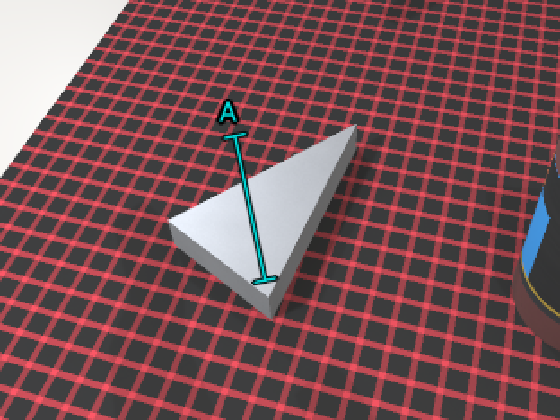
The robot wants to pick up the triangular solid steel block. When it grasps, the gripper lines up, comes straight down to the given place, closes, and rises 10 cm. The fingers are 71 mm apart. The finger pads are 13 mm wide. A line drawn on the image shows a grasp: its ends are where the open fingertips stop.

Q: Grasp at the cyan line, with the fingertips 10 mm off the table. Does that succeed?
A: No
